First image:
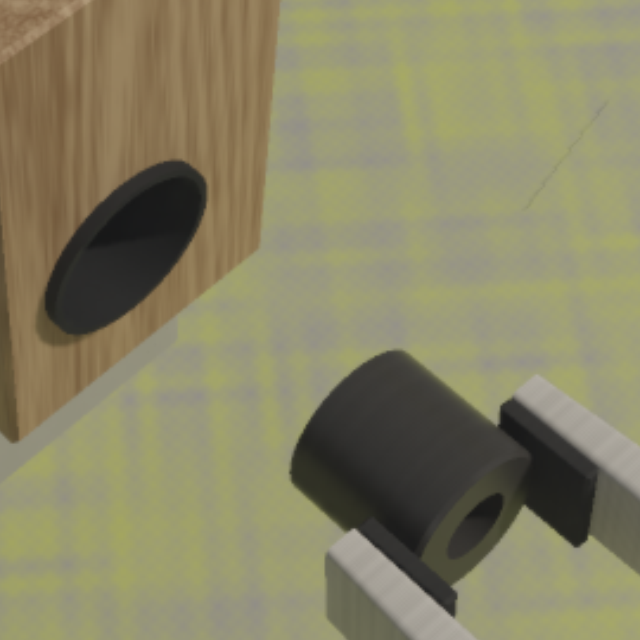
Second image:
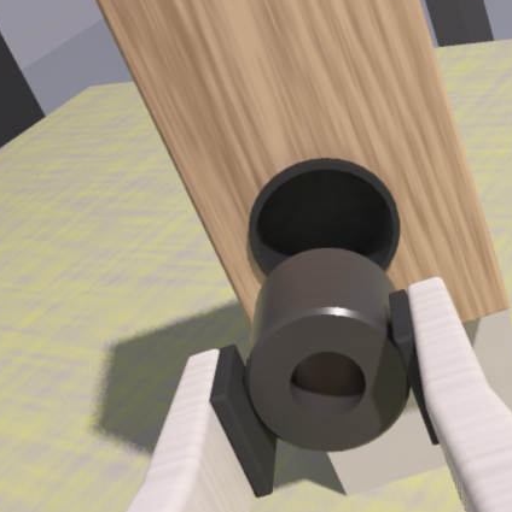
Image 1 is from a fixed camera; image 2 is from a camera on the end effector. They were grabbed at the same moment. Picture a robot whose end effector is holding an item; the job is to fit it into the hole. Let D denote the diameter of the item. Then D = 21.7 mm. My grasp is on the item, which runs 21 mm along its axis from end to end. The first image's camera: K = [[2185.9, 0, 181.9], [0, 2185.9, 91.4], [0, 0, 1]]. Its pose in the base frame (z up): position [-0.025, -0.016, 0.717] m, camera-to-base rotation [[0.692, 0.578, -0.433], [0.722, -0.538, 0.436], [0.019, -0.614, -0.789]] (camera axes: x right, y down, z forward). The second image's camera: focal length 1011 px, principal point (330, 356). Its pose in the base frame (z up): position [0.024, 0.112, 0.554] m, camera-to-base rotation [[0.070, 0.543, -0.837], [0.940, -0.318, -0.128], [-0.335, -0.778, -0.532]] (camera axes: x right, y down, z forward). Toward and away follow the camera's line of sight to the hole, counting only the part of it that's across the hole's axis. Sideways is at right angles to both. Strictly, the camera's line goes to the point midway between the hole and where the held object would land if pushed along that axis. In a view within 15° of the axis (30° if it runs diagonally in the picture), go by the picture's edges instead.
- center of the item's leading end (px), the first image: (353, 421)
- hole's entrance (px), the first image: (133, 253)
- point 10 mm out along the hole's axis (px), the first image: (184, 299)
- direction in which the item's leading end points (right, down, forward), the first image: [-0.66, -0.53, 0.53]
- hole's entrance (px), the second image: (325, 233)
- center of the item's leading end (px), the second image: (328, 316)
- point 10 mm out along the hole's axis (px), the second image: (328, 259)
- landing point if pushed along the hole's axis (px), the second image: (313, 204)
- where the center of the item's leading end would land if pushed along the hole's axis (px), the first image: (133, 226)
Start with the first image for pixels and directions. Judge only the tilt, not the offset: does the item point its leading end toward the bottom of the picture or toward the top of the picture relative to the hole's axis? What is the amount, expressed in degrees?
1° down
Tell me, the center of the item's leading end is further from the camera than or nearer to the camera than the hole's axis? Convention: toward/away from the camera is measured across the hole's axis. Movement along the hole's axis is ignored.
nearer
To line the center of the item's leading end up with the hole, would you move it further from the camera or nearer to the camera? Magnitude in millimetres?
5.8 mm further
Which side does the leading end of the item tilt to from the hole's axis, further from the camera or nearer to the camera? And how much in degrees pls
6° further
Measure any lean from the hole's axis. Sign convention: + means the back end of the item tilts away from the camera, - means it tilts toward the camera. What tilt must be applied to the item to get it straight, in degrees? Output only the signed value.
+6
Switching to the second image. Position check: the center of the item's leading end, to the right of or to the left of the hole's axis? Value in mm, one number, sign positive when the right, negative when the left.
-1.4
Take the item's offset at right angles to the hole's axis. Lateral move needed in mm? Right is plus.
1.4 mm
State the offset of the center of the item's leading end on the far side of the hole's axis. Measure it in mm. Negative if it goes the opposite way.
-6.2
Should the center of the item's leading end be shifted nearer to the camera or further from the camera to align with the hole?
further
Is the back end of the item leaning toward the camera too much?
Yes
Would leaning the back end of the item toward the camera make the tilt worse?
Yes
